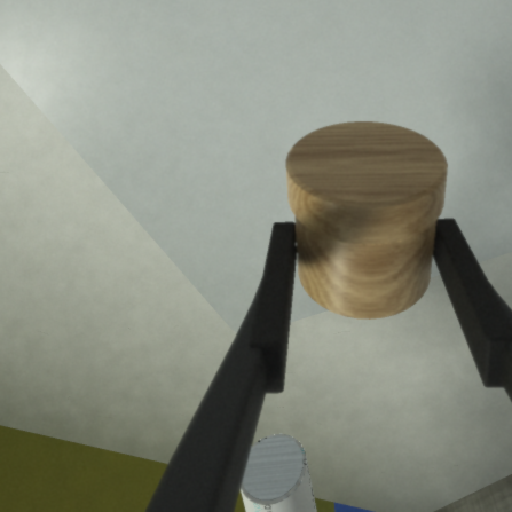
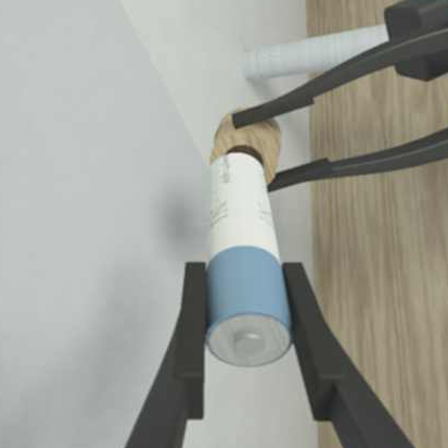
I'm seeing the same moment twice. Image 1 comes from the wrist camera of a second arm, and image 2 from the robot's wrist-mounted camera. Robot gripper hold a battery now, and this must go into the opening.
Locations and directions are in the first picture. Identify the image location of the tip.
(272, 466)

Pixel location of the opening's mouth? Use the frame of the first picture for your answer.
(363, 264)

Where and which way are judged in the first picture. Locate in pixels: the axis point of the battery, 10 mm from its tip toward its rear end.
(277, 489)

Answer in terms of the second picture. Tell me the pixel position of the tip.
(235, 176)

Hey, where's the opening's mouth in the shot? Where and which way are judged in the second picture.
(243, 163)

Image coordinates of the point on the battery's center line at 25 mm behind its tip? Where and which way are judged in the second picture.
(239, 220)

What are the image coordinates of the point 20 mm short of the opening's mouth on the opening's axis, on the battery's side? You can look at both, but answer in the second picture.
(238, 183)

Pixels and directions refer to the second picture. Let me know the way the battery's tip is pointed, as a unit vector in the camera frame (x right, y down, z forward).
[0.01, -0.52, 0.85]

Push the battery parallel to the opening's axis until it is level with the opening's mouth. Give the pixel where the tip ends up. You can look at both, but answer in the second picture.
(250, 110)

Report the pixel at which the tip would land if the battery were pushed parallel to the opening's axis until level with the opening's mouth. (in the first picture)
(255, 305)

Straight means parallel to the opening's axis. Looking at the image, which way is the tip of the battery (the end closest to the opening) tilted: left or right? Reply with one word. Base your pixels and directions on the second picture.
left

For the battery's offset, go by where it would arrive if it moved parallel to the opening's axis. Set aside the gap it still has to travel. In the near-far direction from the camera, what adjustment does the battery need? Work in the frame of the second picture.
Move it farther from the camera.

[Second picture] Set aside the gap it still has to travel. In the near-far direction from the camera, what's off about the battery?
It's too near the camera.

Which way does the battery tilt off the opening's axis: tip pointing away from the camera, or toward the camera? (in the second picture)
toward

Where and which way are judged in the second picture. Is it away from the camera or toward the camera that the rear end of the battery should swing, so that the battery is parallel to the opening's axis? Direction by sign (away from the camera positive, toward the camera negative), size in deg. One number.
-2
